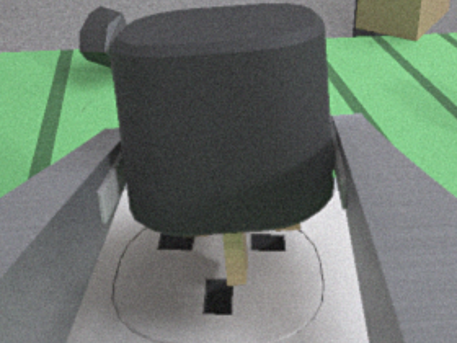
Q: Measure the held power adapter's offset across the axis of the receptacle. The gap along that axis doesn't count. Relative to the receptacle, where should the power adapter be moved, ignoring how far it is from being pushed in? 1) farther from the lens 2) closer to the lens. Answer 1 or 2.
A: 2
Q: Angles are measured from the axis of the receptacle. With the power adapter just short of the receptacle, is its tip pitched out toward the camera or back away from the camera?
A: Out toward the camera
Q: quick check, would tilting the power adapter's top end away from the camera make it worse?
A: yes
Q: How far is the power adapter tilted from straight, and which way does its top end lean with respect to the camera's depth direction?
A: 7.0 degrees, top end away from the camera
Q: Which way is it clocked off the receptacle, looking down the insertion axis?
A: Clockwise
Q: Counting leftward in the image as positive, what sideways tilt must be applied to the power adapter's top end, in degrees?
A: -6.4°
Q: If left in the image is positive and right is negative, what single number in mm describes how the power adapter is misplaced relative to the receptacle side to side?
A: -4.4 mm
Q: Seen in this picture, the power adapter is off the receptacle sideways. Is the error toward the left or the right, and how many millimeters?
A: Toward the right, 4.4 mm
